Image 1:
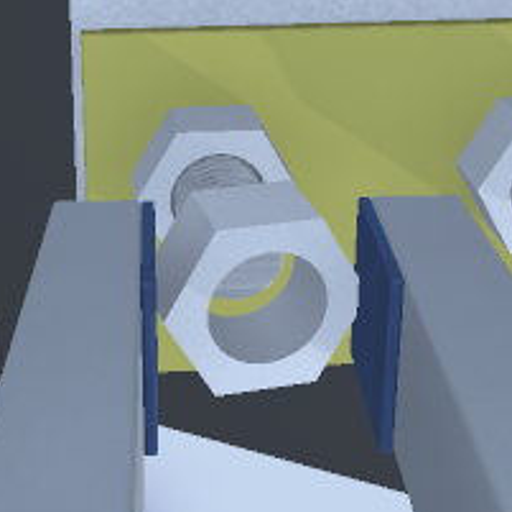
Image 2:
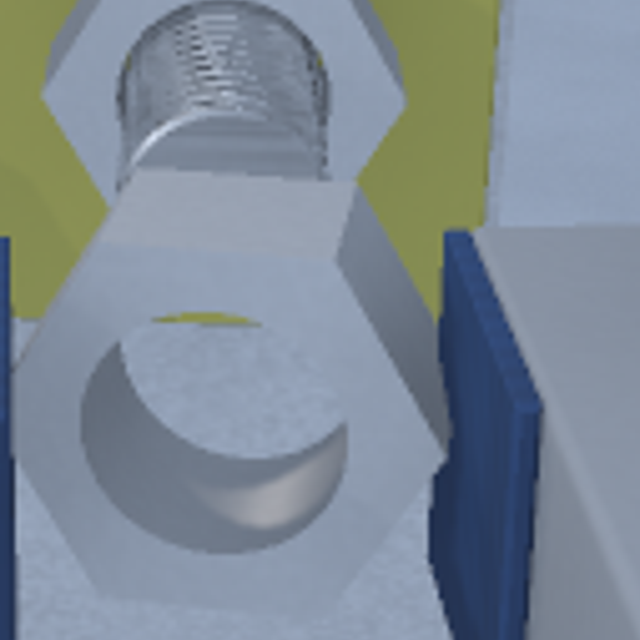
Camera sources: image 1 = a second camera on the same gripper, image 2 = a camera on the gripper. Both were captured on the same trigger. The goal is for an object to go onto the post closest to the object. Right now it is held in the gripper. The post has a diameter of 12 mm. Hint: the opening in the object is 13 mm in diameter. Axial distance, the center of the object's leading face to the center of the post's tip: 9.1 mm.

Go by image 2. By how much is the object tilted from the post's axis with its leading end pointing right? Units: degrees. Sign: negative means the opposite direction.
9.0
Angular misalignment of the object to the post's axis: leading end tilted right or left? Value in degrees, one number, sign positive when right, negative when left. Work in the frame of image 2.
9.0
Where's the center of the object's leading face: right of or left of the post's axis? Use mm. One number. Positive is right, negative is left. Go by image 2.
1
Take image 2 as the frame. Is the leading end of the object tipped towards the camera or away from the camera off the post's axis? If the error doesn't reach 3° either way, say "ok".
ok
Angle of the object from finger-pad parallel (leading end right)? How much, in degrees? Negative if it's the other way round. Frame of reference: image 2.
13.4
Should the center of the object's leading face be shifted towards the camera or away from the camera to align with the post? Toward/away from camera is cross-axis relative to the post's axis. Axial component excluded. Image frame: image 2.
towards
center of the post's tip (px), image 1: (236, 258)
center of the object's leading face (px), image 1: (238, 264)
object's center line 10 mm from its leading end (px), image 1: (267, 308)
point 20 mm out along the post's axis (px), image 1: (263, 345)
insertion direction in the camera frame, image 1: [-0.07, -0.38, 0.92]
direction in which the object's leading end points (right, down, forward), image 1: [-0.22, -0.38, 0.90]
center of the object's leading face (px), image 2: (243, 346)
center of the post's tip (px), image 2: (223, 209)
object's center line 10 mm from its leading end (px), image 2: (213, 433)
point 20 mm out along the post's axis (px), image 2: (224, 373)
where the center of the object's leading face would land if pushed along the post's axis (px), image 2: (242, 273)
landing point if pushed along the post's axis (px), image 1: (228, 229)
